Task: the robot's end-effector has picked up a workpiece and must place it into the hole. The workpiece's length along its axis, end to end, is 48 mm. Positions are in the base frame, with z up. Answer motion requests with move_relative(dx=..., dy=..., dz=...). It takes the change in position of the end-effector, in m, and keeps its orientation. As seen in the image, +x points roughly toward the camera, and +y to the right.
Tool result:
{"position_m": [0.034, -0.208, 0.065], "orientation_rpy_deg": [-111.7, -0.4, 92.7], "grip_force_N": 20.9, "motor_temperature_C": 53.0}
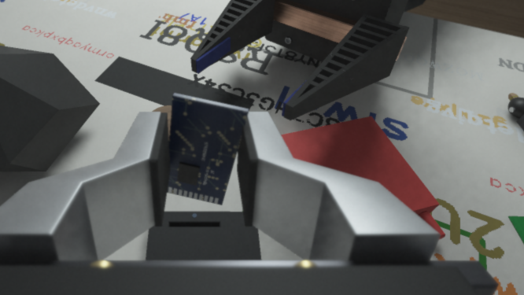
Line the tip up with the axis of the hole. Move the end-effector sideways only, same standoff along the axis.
move_relative(dx=-0.002, dy=0.000, dz=0.000)
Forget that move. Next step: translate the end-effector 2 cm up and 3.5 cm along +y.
move_relative(dx=0.000, dy=0.035, dz=0.020)
